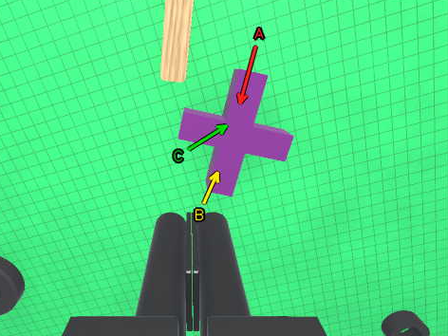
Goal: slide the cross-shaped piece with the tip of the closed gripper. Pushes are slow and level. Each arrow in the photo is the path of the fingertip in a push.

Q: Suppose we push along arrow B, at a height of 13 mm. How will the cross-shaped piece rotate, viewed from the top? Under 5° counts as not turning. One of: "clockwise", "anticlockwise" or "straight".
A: straight
